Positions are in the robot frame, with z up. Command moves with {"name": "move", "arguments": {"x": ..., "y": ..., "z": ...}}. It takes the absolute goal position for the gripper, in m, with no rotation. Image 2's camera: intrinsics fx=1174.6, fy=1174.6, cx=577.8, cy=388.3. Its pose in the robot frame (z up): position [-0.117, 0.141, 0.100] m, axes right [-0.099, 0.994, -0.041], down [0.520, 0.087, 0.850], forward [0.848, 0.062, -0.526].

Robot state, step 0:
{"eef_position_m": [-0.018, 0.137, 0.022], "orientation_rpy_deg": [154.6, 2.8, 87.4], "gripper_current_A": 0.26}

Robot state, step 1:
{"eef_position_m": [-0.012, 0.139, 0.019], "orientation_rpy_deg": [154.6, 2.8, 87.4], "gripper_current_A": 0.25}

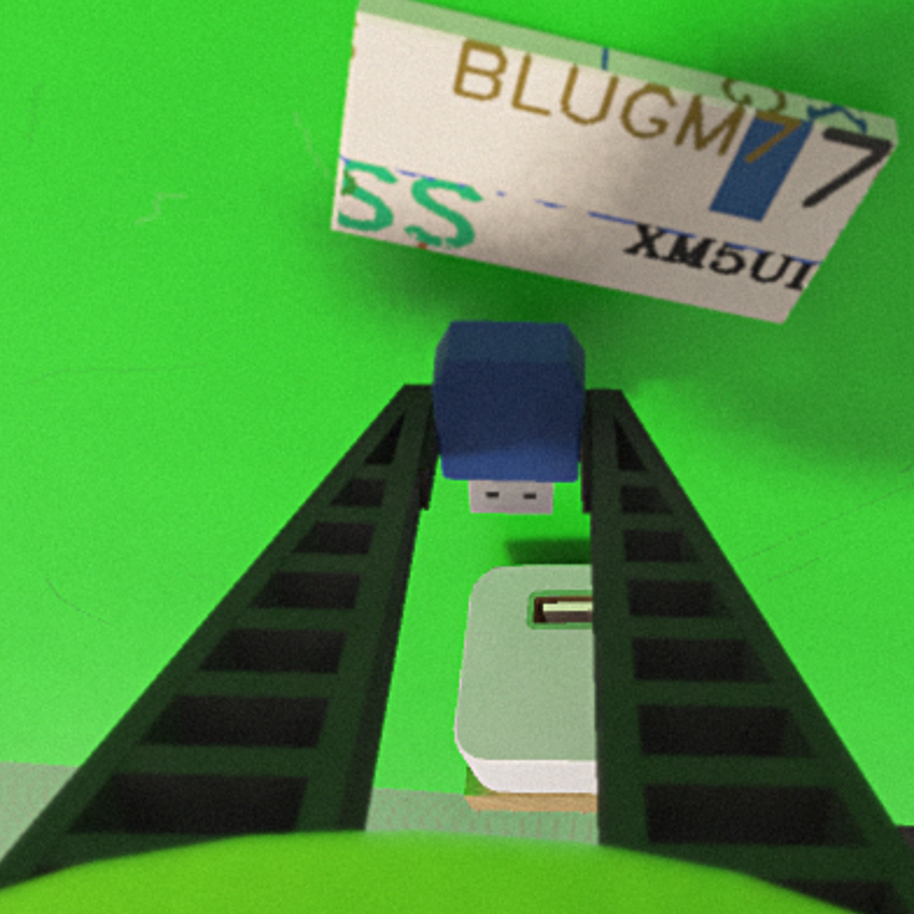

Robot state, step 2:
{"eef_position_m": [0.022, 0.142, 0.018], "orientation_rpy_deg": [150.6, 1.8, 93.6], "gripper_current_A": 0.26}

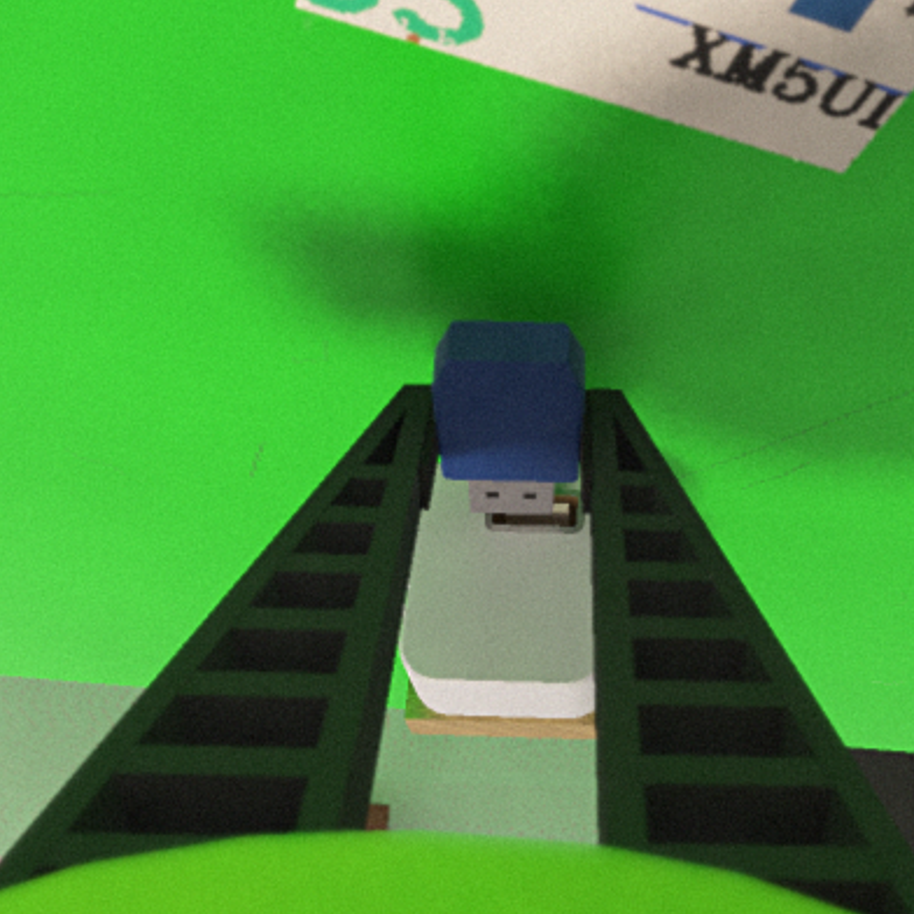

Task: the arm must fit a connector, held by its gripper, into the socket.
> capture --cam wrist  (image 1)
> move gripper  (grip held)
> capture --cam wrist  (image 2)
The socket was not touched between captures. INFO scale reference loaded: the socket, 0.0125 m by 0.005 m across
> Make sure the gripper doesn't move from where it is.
{"name": "move", "arguments": {"x": 0.022, "y": 0.142, "z": 0.018}}
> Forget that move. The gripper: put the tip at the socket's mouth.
{"name": "move", "arguments": {"x": 0.024, "y": 0.146, "z": 0.018}}
